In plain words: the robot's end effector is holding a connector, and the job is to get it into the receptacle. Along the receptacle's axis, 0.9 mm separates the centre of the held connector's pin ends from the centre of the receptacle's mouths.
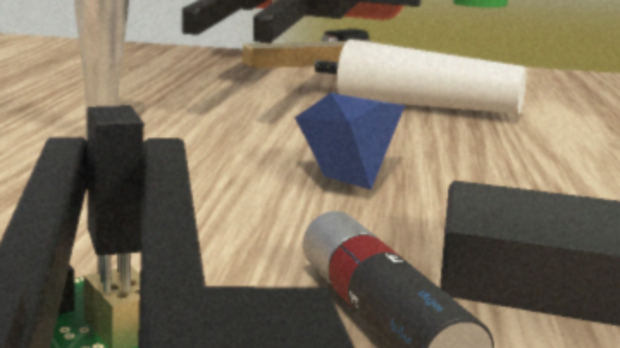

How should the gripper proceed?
Twist the connector 15 degrees counterclockwise, as seen from its rear end. Shift the connector 1 mm right. Then guide it straight in.
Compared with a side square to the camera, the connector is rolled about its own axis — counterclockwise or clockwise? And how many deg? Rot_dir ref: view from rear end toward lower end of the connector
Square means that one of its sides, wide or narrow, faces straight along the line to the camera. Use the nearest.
Counterclockwise, 9 degrees
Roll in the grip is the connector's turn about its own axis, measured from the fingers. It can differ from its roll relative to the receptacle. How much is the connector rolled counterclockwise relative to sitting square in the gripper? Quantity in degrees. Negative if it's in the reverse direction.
+11
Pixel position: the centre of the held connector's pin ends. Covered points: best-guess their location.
(113, 280)
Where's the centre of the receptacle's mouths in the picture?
(122, 284)
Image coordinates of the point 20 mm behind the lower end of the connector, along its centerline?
(114, 172)
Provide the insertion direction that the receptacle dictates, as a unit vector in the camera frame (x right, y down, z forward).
[-0.02, 0.98, 0.20]
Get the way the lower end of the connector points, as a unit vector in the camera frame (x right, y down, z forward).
[-0.02, 0.98, 0.20]
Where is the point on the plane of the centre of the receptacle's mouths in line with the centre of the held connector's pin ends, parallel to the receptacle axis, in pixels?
(113, 285)
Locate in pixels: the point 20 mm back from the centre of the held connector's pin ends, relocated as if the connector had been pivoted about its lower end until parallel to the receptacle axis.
(114, 172)
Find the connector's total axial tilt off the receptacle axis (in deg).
0 degrees
